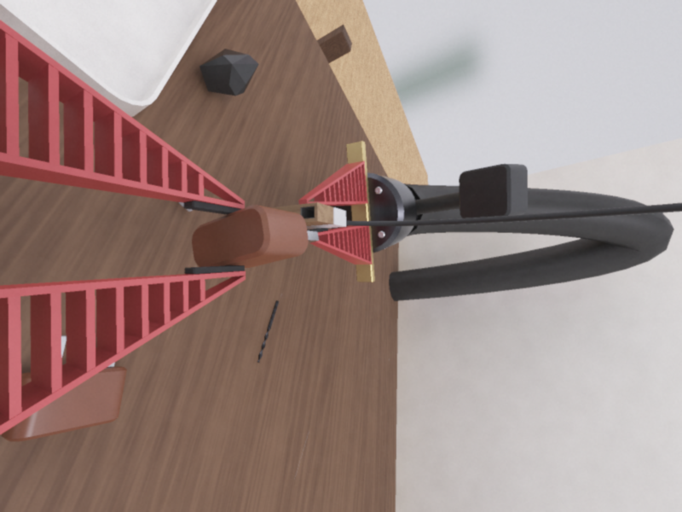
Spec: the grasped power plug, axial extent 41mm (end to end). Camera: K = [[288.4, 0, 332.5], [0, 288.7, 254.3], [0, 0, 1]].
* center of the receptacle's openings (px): (289, 214)
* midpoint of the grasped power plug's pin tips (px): (294, 243)
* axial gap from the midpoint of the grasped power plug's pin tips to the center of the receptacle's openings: 6.2 mm
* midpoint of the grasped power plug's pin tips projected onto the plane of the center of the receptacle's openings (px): (301, 243)
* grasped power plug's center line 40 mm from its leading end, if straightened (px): (227, 239)
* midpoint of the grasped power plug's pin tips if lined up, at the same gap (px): (281, 212)
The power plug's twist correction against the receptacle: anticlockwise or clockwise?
The twist correction is clockwise.
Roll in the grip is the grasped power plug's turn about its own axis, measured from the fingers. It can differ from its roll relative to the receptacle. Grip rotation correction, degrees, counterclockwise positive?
-10°
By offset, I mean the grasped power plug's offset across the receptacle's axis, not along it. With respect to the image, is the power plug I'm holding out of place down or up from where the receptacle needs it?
down
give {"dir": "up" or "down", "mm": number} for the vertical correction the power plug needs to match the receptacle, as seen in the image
{"dir": "up", "mm": 13.6}
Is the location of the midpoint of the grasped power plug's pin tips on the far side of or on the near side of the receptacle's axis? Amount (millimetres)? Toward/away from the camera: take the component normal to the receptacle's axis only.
near side, 9.6 mm
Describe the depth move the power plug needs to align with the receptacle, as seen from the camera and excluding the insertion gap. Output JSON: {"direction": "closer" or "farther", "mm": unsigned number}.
{"direction": "farther", "mm": 9.6}
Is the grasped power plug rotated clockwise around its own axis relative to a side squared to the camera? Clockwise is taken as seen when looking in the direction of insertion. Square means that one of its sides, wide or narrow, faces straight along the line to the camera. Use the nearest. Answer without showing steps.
no
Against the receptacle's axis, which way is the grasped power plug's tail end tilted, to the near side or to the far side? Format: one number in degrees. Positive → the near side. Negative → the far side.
-1
